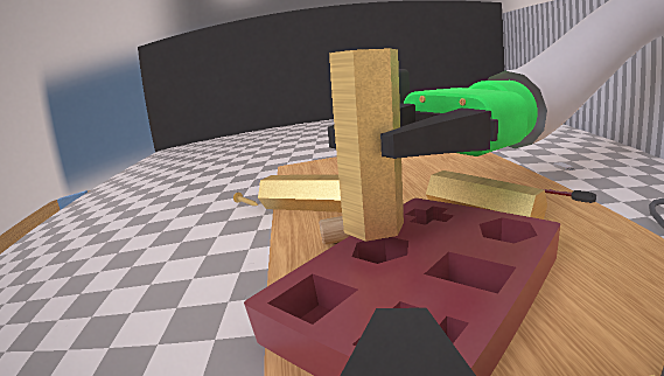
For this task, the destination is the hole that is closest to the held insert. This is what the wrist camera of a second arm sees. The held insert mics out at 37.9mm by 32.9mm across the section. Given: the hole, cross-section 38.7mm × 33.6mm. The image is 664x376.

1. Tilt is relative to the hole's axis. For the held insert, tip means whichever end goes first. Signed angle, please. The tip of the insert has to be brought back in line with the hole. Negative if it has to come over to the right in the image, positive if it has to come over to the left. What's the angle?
-2°
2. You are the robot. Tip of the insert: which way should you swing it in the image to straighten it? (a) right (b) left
a
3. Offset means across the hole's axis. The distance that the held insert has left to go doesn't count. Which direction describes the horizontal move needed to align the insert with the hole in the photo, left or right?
Right
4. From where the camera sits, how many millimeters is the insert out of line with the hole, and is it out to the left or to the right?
3 mm, to the left
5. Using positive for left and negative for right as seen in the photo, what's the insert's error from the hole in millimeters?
+3 mm
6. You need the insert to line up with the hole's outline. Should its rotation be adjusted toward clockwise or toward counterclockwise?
It should be adjusted toward counterclockwise.
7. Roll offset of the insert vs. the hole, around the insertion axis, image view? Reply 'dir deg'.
cw 8
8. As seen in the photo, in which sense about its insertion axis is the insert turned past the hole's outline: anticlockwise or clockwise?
clockwise
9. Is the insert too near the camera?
No
